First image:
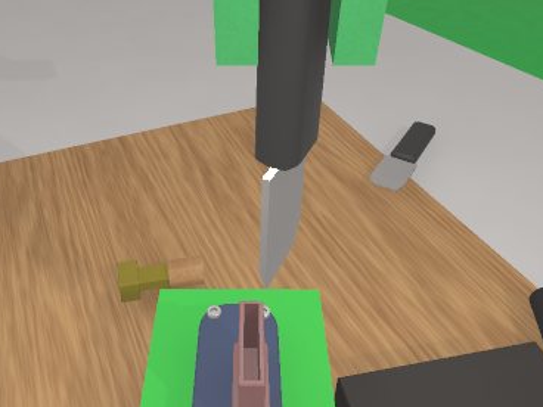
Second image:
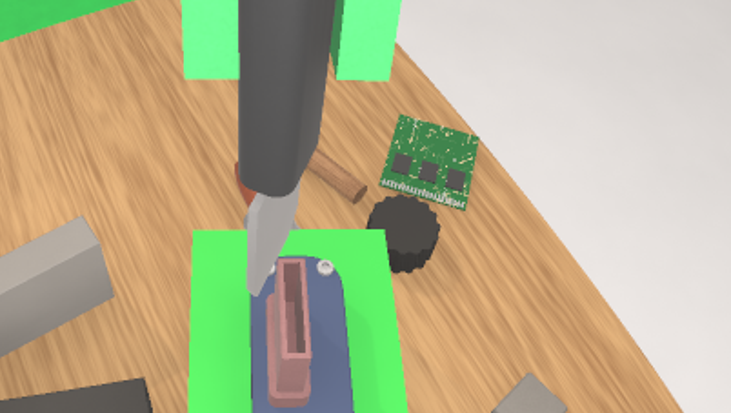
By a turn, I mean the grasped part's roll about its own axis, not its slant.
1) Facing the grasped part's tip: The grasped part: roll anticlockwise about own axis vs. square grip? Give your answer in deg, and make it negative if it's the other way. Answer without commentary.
25
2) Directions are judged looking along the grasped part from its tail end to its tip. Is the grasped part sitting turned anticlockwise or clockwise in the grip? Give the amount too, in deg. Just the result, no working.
25 degrees clockwise
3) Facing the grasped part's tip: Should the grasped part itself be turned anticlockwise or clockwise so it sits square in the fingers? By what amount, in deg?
25 degrees clockwise
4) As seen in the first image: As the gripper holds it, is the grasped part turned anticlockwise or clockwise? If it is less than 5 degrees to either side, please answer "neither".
Clockwise
